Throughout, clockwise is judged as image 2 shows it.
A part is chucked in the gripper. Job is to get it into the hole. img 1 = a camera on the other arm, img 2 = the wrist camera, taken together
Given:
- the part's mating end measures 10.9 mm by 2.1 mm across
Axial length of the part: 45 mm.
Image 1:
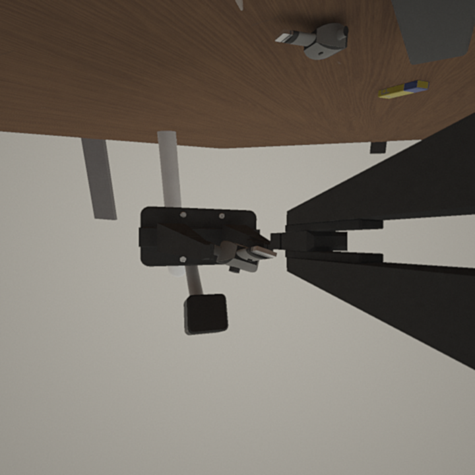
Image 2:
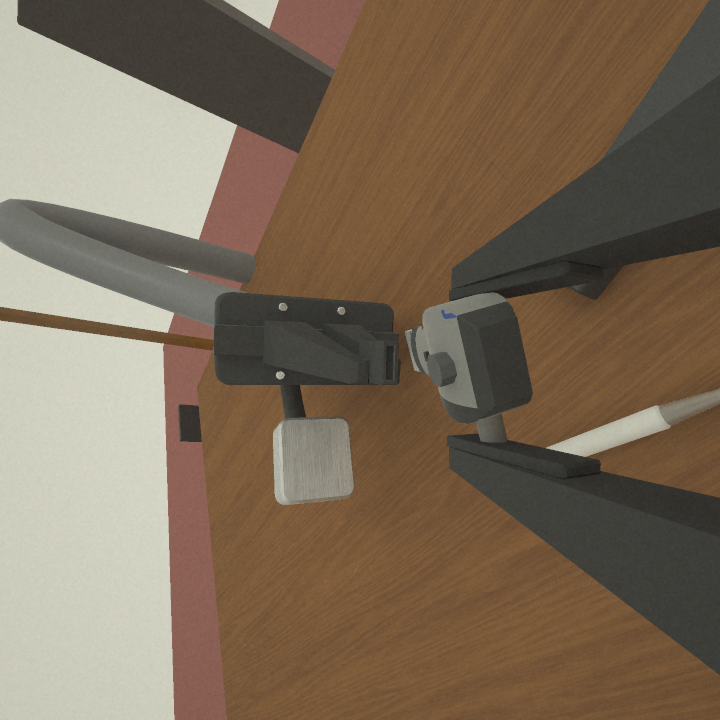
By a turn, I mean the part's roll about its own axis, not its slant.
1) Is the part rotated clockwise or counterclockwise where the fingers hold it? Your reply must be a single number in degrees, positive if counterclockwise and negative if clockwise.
17
